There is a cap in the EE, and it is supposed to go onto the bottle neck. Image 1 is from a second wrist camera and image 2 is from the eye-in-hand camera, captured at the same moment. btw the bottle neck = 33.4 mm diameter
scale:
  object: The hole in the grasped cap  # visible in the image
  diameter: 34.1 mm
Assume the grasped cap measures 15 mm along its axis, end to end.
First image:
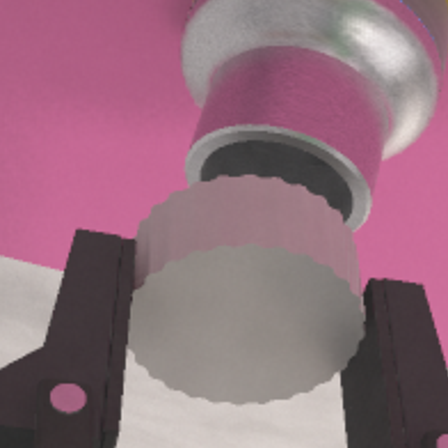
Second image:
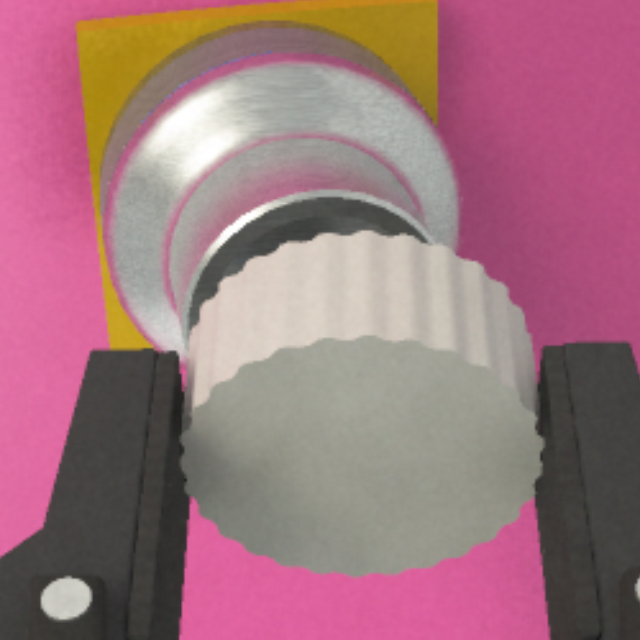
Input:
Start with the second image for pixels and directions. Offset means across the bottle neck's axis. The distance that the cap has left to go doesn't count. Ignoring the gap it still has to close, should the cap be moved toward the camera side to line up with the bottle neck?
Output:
No

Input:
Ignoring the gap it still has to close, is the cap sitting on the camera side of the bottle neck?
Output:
Yes

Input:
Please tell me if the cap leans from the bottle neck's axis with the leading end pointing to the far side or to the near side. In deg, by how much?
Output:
Near side, 12°

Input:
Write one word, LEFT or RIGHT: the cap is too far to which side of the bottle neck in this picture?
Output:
RIGHT

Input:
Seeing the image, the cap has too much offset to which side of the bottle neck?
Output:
The right
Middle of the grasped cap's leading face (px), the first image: [243, 262]
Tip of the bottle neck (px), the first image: [275, 192]
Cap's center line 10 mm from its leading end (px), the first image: [243, 306]
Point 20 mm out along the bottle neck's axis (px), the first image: [249, 289]
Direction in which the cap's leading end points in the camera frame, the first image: [-0.01, -0.74, 0.68]
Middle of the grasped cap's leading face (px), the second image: [360, 362]
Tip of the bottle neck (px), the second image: [320, 320]
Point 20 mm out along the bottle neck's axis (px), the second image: [353, 404]
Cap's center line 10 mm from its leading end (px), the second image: [361, 428]
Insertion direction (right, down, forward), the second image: [-0.20, -0.51, 0.84]
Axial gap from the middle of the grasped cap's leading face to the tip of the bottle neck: 14.4 mm
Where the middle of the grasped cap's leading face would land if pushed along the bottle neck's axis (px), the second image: [336, 304]
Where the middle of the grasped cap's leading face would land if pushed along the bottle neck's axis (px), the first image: [262, 194]
